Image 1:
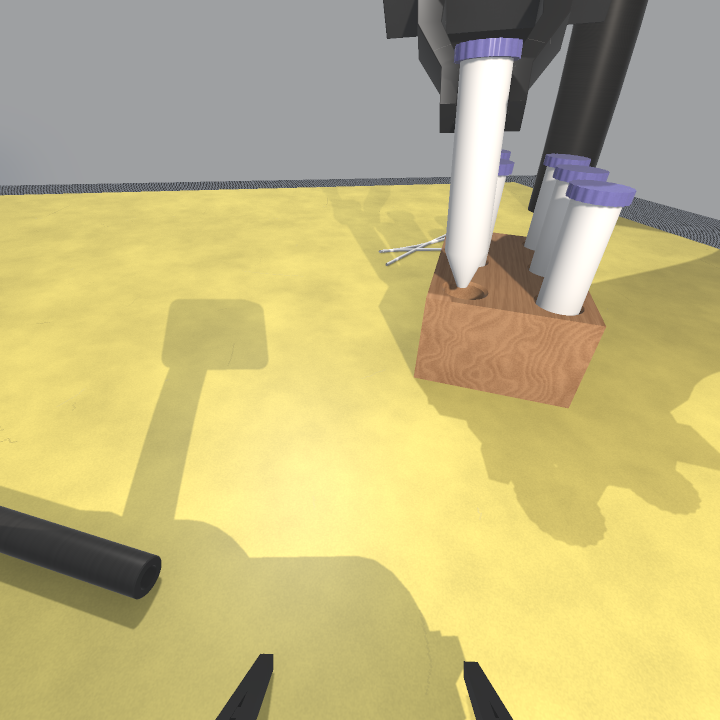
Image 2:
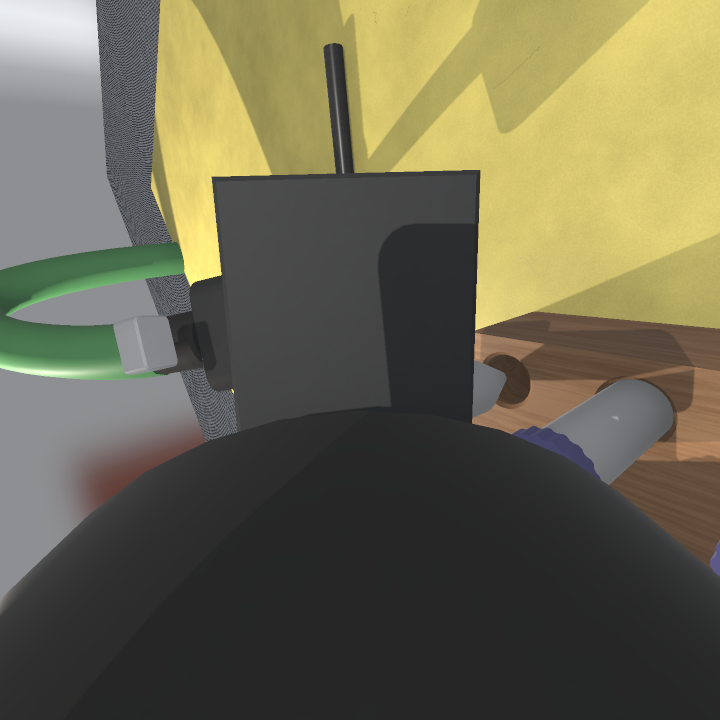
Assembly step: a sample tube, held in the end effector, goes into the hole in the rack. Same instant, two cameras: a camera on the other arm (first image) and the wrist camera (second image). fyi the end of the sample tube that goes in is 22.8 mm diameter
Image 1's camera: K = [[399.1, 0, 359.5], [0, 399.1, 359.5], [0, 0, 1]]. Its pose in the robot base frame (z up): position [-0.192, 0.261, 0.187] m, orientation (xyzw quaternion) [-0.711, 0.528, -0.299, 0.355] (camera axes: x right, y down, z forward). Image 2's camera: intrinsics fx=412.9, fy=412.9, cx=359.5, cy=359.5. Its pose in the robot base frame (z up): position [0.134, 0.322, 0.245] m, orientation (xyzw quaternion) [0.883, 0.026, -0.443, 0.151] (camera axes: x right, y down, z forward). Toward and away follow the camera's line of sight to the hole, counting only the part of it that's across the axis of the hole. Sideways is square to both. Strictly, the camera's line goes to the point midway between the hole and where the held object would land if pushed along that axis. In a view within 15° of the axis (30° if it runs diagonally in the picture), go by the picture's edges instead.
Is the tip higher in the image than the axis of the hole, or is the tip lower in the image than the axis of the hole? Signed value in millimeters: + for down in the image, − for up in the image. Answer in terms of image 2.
-1.9
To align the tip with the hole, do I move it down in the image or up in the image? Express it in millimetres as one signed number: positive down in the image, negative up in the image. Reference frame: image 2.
1.9
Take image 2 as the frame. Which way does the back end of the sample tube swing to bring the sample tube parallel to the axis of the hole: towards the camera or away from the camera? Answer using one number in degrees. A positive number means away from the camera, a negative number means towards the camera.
5
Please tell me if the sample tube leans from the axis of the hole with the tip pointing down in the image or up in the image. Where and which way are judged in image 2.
Down
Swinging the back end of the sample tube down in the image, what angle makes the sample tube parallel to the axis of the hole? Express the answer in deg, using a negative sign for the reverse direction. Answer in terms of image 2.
3
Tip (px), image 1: (462, 286)
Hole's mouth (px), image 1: (464, 289)
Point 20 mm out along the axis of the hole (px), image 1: (471, 256)
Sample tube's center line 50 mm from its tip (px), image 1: (472, 192)
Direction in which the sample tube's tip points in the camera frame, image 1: [0.03, 0.86, 0.51]
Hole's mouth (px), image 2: (504, 380)
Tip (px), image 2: (500, 377)
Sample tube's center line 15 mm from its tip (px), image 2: (481, 384)
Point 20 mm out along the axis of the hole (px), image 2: (476, 393)
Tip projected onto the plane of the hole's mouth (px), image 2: (503, 376)
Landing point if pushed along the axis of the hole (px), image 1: (461, 289)
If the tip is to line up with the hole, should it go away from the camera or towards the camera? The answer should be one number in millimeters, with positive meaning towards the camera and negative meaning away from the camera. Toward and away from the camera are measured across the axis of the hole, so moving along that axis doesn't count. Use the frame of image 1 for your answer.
-0.7
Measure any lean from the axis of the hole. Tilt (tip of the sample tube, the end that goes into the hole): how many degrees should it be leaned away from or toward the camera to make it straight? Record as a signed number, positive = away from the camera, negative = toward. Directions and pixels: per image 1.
3°
